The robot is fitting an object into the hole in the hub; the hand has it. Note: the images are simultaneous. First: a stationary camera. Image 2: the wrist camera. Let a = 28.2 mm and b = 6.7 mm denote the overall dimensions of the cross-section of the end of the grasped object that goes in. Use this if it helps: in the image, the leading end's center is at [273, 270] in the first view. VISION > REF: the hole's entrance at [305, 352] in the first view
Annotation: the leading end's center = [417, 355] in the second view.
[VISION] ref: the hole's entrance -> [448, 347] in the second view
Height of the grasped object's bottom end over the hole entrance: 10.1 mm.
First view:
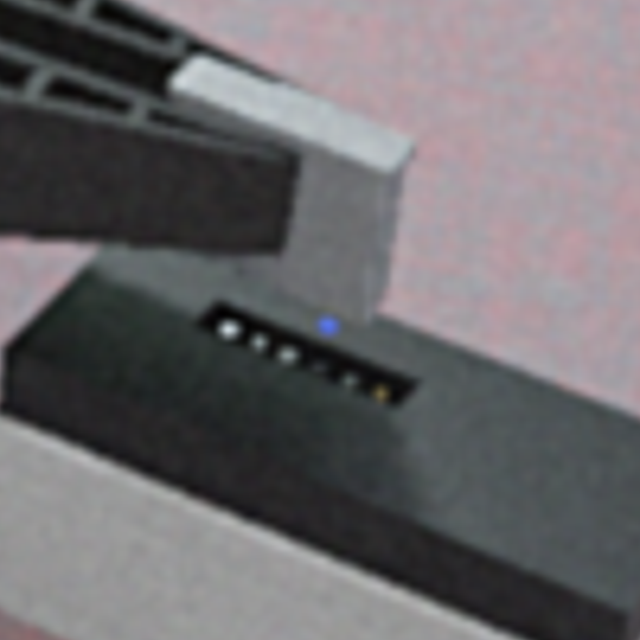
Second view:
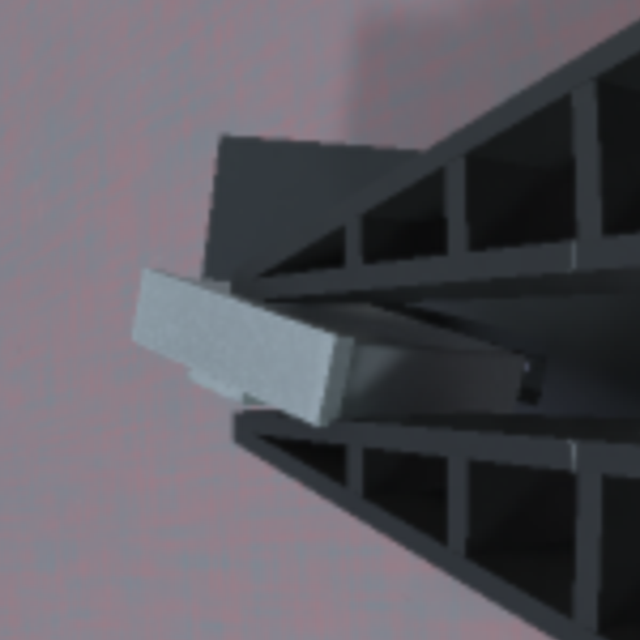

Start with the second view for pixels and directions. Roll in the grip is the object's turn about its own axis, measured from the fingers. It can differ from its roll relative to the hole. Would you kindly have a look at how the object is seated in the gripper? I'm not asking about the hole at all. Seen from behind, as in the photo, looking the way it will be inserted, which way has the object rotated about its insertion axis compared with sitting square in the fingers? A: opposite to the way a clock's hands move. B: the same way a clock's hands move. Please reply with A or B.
B
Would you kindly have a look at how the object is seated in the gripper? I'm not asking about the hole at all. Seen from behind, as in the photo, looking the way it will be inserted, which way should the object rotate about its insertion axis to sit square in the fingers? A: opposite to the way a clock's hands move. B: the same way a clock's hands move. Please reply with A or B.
A
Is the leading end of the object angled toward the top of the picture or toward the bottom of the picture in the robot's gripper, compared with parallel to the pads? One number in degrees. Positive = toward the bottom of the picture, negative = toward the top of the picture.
4
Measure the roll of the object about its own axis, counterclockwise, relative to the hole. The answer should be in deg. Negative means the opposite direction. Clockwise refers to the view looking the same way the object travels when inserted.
-2
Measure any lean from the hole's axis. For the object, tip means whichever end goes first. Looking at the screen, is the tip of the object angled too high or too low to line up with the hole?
Too low
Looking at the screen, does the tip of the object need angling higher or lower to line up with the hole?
Higher
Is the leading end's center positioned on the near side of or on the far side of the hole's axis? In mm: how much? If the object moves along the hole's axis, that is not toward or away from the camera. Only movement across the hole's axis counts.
5.8 mm to the near side
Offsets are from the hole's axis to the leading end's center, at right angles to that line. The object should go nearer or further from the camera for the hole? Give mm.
Further, 5.8 mm.
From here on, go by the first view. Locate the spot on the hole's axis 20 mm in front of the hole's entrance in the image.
[327, 223]
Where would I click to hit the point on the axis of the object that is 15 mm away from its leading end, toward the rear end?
[285, 174]
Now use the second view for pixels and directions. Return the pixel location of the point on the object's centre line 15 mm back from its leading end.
[302, 345]
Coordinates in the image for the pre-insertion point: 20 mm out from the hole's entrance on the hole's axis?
[305, 340]
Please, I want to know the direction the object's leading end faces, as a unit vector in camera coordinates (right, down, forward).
[0.82, 0.05, 0.57]
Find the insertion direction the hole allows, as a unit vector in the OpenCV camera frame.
[0.83, 0.01, 0.55]
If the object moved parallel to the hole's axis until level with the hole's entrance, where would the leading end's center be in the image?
[486, 357]
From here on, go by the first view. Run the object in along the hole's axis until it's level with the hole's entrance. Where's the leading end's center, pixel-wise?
[263, 335]
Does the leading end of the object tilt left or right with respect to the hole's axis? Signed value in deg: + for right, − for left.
2
